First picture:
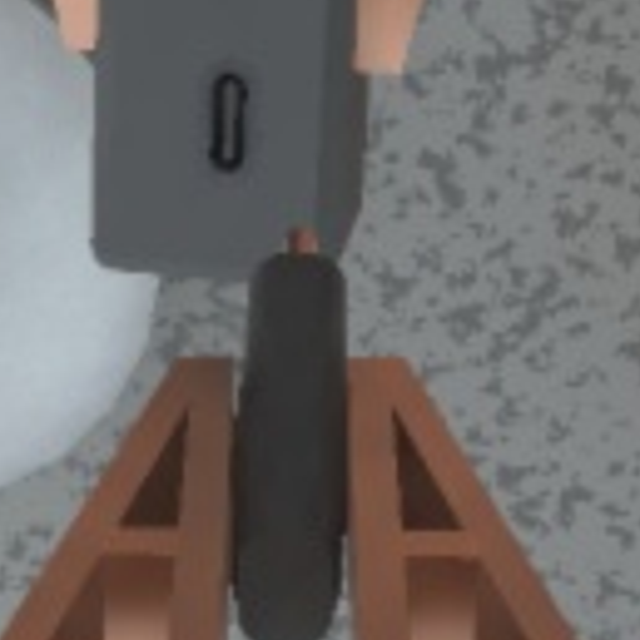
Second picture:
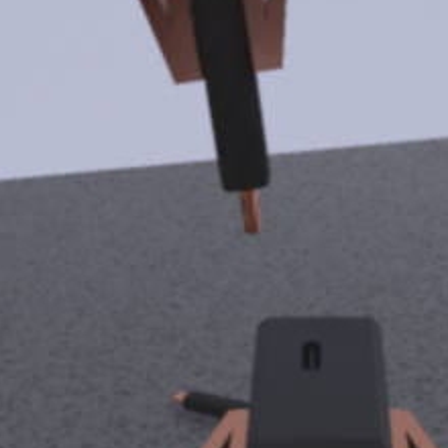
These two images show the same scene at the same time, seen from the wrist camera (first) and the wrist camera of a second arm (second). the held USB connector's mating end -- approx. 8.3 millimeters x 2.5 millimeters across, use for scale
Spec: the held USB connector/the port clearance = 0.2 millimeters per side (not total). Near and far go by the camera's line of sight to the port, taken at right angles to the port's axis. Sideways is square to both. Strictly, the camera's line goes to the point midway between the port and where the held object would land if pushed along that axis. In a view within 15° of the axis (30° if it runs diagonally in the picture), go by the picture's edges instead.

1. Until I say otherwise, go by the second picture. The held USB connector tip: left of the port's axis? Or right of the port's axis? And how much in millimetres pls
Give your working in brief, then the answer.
Tip at (253, 226), port at (311, 356)
Gap along the axis ≈ 20.0 mm
Pushed straight in, it lands at (257, 334)
Its miss has a component of 53.4 px left
Scale that way ≈ 6.05 px/mm
Offset = 53.4 / 6.05 = 8.8 mm
=> Left, 8.8 mm

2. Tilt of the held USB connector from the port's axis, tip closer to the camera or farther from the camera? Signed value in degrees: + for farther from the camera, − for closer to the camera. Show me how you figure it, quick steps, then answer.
If it were straight, the held USB connector would be seen about 64° from end-on
It's seen about 74° from end-on
Its rear end leans 74 - 64 = 10° farther from the camera, so its tip points closer to the camera
=> -10

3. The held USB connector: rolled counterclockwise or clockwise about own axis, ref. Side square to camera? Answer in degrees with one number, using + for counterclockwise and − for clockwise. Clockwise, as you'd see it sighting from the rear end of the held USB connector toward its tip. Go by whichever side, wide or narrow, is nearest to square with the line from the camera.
-5

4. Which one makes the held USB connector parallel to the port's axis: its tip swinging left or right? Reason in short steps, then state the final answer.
Tip at (253, 226)
30 mm back along its center line: (223, 25)
If it were straight, that would be at (245, 30)
The difference has a component of 23.7 px left
At about 7.07 px/mm, that's 23.7 / 7.07 = 3.4 mm
Its rear end leans asin(3.4 / 30) = 7° that way, so its tip points right
=> Left

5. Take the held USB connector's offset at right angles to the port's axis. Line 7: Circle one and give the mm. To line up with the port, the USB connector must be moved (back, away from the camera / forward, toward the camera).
Forward, toward the camera, 6.8 mm

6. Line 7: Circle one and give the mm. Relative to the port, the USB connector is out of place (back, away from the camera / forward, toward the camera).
Back, away from the camera, 6.8 mm
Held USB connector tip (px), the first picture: (299, 275)
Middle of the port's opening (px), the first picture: (228, 123)
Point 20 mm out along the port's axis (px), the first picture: (186, 184)
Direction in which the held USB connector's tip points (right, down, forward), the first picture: [0.04, -0.47, 0.88]
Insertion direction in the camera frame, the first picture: [0.15, -0.32, 0.94]
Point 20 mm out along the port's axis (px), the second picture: (311, 245)
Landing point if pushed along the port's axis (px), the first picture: (331, 206)

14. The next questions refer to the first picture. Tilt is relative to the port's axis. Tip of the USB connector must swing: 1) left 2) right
2
